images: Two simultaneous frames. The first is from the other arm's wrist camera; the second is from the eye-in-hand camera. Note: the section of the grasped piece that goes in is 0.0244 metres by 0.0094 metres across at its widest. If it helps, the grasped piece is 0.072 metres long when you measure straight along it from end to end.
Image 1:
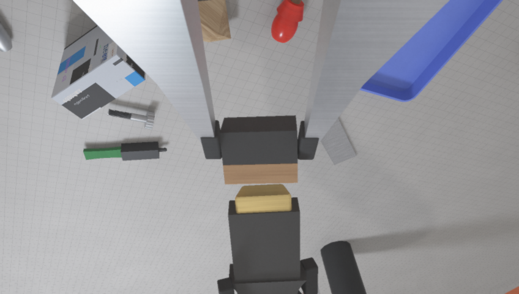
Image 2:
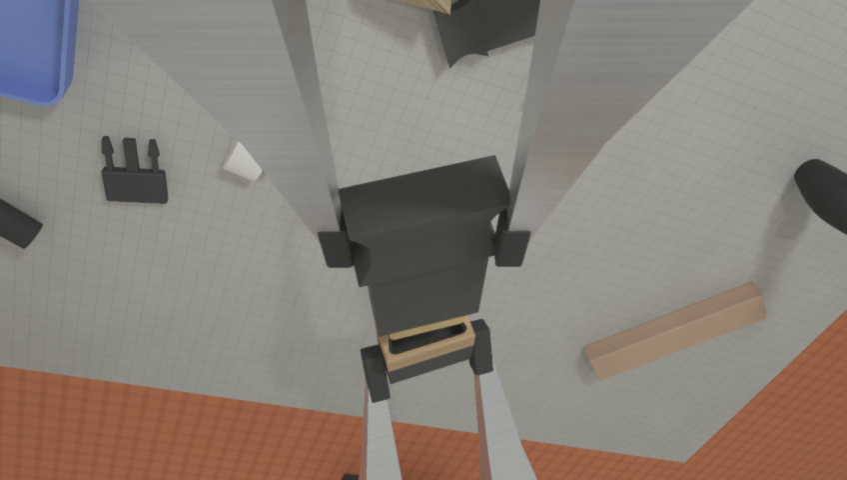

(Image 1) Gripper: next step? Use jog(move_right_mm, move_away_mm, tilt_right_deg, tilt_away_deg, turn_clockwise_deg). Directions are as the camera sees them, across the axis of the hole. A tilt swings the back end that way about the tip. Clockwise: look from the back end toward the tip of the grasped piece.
jog(0.0, -0.1, 0, 0, -3)

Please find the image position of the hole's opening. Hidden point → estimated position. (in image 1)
[261, 174]

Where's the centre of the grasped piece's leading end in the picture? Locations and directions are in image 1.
[262, 190]

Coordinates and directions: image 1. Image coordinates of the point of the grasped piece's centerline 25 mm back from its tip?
[265, 235]

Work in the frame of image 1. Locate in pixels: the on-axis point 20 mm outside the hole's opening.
[264, 212]

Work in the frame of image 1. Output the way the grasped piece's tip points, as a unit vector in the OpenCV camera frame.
[-0.05, -0.89, -0.46]

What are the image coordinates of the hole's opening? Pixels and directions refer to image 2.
[424, 328]

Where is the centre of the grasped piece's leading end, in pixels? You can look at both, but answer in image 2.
[424, 318]

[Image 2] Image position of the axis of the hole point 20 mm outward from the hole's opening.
[424, 303]

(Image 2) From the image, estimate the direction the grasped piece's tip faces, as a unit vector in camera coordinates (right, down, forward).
[0.00, 0.49, 0.87]

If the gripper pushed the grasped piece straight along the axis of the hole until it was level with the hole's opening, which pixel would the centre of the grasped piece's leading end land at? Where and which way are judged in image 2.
[424, 327]

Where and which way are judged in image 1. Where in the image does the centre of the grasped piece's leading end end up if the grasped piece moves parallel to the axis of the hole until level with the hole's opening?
[261, 174]

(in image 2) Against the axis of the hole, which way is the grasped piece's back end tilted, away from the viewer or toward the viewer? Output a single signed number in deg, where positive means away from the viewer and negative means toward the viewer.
+0.3
